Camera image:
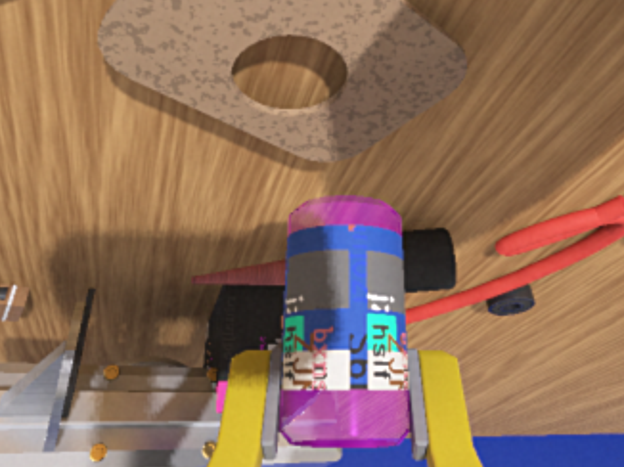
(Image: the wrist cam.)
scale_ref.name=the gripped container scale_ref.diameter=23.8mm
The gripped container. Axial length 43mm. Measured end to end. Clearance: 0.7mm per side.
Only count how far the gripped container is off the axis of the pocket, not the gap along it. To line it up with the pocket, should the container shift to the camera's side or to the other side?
the camera's side
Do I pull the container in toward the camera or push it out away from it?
Pull it in toward the camera, 17.3 mm.
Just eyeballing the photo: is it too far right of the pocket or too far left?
It's too far right.
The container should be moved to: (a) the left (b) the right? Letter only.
a
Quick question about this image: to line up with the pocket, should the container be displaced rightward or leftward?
It should be displaced leftward.
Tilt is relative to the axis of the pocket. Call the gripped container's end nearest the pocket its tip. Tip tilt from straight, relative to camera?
13° toward the camera.
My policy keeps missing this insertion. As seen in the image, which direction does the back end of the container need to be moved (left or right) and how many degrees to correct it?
Right, 4 degrees
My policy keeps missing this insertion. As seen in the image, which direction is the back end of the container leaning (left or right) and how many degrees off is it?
Left, 4 degrees
